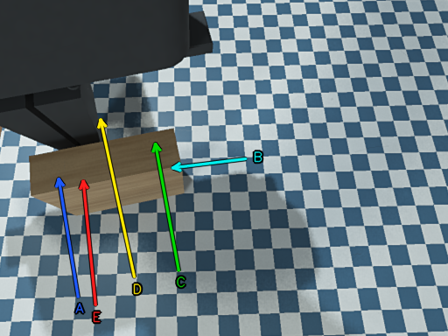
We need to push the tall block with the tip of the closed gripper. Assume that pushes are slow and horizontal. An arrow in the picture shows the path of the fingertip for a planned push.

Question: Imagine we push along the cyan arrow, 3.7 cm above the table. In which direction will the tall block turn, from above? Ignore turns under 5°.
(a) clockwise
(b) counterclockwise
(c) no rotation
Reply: c
